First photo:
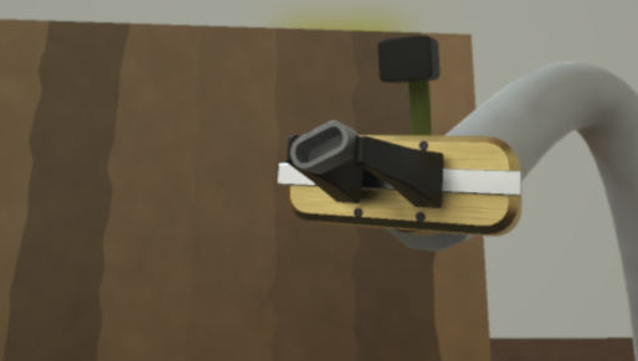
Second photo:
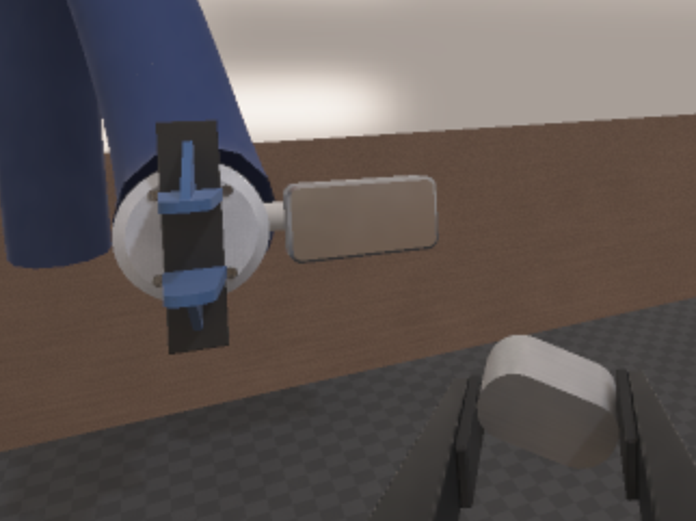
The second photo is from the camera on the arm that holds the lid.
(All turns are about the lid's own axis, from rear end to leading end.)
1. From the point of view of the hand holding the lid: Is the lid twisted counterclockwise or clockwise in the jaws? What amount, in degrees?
26.3 degrees clockwise

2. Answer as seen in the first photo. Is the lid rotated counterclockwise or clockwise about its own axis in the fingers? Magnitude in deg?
26.3 degrees counterclockwise

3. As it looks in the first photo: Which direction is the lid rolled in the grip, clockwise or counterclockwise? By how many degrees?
26.3 degrees counterclockwise
